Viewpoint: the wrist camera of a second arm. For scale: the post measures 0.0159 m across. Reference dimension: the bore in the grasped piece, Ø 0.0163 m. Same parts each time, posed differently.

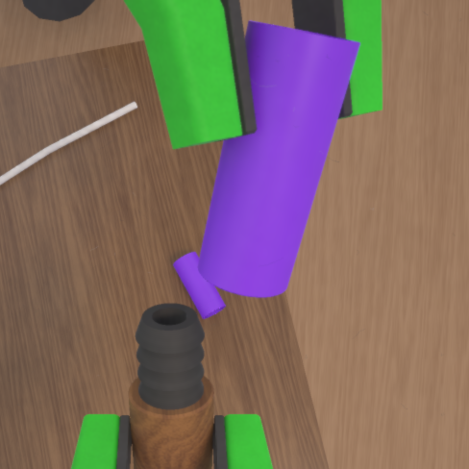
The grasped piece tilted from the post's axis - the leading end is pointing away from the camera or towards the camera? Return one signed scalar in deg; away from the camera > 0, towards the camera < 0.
-2
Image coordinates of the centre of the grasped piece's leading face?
(242, 276)
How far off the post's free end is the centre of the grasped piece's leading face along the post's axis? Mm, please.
10.8 mm

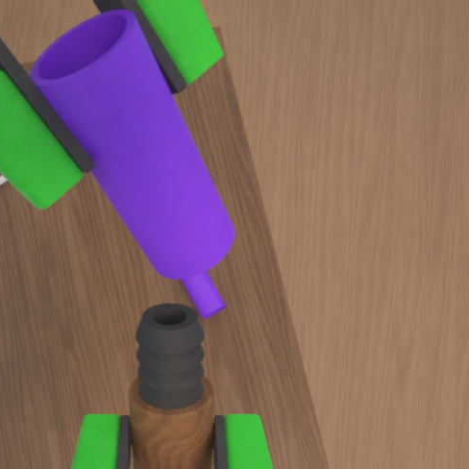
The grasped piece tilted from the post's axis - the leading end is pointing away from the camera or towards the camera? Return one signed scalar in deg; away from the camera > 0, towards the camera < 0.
+20
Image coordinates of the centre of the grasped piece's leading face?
(192, 245)
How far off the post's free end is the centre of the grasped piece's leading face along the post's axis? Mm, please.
15.2 mm

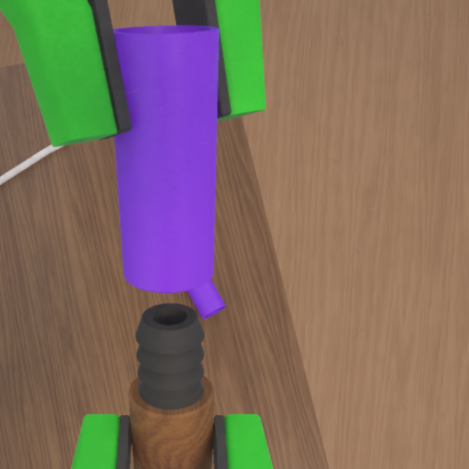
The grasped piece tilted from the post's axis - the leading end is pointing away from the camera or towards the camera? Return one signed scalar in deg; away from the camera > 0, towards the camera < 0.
0
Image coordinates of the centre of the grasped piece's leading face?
(168, 273)
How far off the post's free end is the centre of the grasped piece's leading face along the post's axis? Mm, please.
10.6 mm

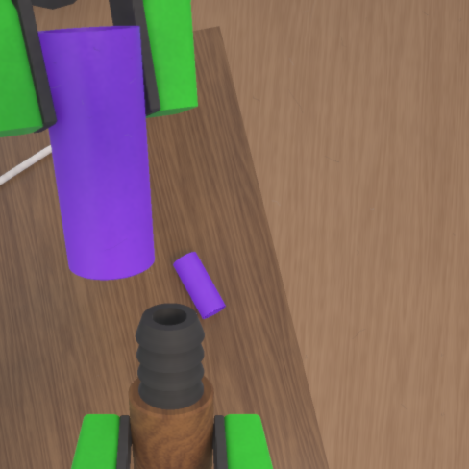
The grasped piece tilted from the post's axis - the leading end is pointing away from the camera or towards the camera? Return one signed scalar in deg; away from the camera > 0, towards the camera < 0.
-2
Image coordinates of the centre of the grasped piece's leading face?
(112, 262)
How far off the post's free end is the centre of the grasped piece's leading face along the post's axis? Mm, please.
10.4 mm

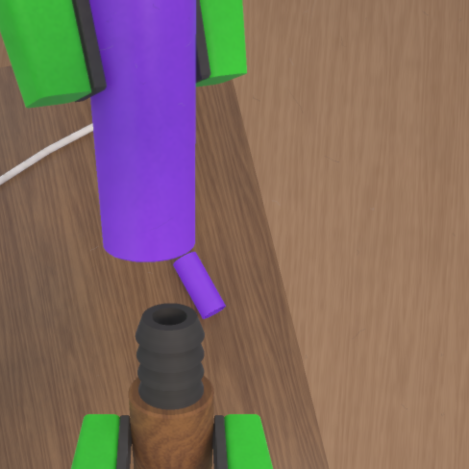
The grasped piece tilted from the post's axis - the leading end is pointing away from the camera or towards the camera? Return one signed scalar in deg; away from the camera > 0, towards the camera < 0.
0
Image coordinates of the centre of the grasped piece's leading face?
(149, 243)
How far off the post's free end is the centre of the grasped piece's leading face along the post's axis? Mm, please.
17.0 mm

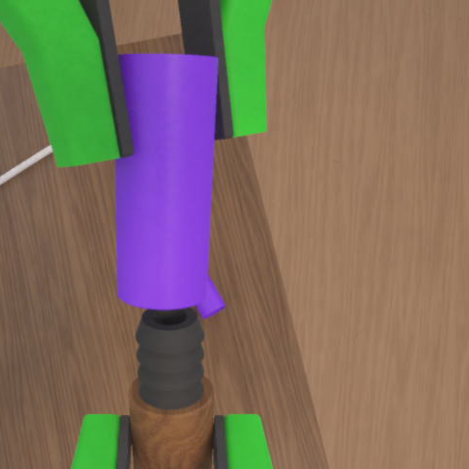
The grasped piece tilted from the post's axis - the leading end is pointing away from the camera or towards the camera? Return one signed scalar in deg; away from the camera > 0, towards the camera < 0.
-9
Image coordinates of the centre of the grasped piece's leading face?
(161, 294)
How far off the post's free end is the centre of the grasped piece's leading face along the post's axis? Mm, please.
6.4 mm

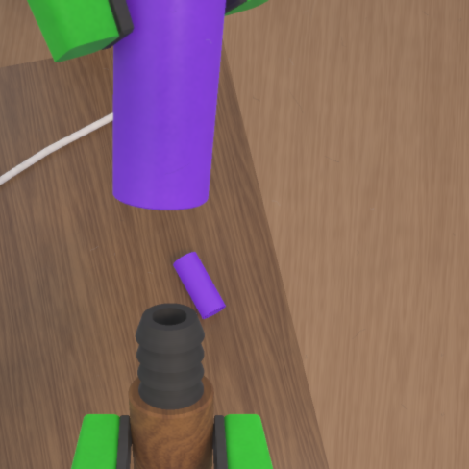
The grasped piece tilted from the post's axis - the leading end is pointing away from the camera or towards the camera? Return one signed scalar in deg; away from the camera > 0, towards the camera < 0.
-2
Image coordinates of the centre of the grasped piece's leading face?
(160, 195)
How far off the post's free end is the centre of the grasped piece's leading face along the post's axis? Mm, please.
26.8 mm
